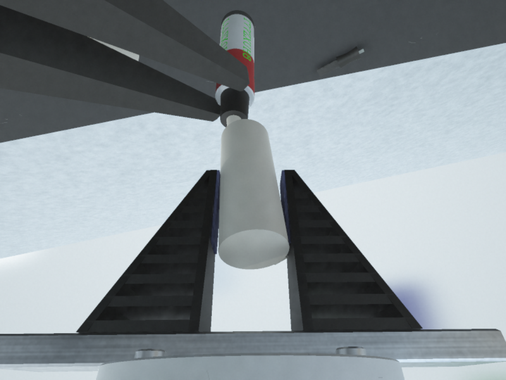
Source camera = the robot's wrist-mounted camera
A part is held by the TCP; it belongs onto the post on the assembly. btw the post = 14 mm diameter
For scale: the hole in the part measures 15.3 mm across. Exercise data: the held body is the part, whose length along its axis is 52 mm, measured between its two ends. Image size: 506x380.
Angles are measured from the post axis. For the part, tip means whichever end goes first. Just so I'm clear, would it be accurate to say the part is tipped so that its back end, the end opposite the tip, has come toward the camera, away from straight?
Yes
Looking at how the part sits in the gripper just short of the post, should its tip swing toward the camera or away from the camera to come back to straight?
Its tip should swing 16.3° toward the camera.
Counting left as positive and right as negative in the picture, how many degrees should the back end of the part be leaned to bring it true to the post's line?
2.7°
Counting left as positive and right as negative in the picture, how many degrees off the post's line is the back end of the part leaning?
-2.7°
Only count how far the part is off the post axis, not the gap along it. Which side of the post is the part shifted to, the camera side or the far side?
The camera side, 8 mm.
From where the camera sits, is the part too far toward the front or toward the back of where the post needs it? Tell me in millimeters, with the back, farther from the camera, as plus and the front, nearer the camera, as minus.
-8 mm
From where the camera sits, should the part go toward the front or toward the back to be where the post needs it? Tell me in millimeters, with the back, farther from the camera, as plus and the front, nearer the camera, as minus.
+8 mm
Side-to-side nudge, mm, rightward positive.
-5 mm
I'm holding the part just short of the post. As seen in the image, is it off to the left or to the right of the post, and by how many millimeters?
To the right, 5 mm
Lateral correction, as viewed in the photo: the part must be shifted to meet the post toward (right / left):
Left
